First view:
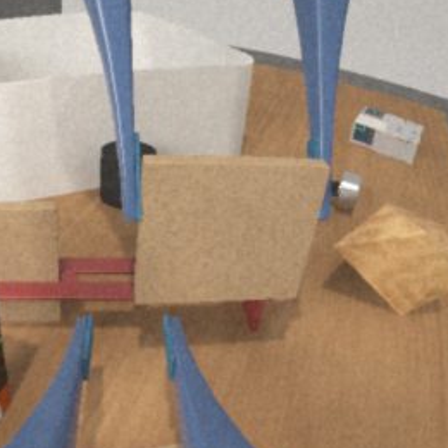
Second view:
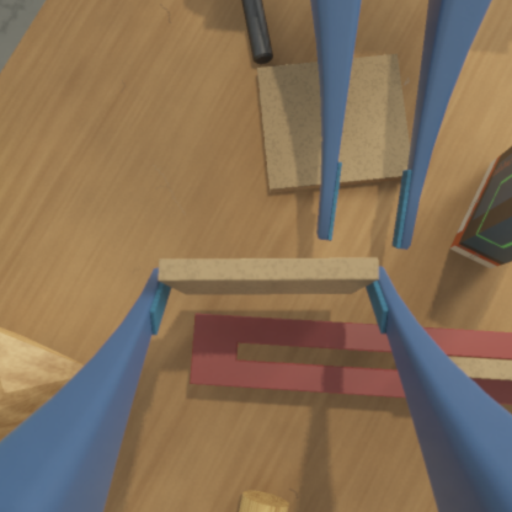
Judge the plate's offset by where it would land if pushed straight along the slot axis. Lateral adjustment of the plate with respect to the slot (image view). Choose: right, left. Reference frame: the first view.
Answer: Left
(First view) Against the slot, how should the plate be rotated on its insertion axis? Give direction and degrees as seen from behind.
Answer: Clockwise 3.7°
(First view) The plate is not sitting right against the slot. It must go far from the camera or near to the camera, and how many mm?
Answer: Far from the camera, by 18 mm.
